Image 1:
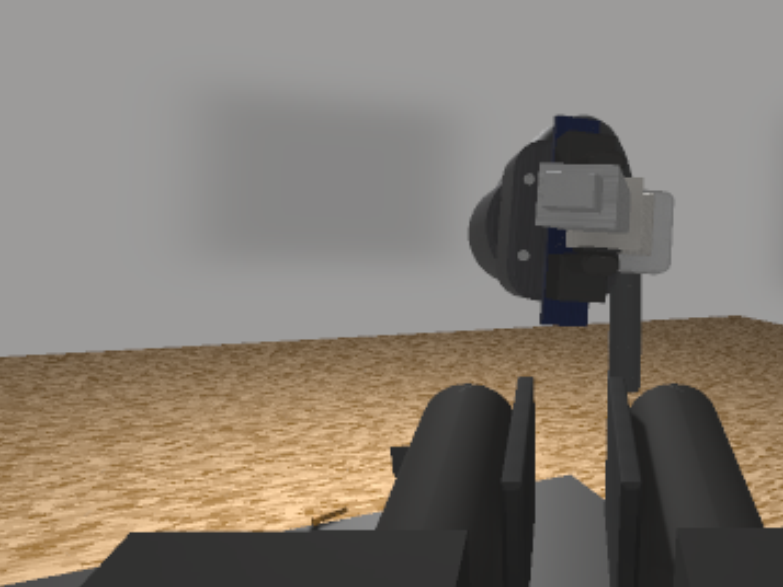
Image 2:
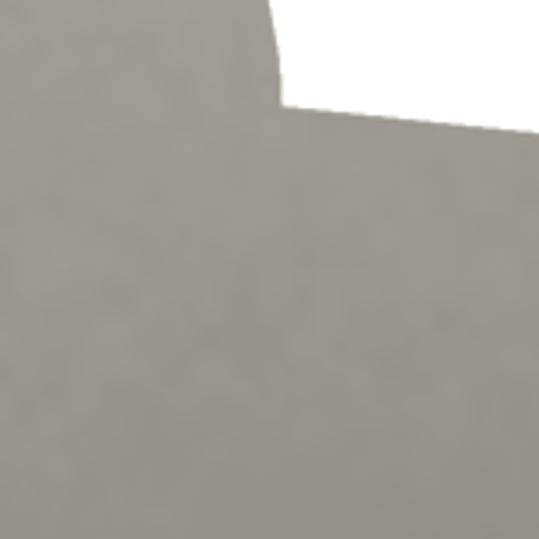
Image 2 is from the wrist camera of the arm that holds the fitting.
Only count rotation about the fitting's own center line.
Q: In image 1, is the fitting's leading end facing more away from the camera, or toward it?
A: toward
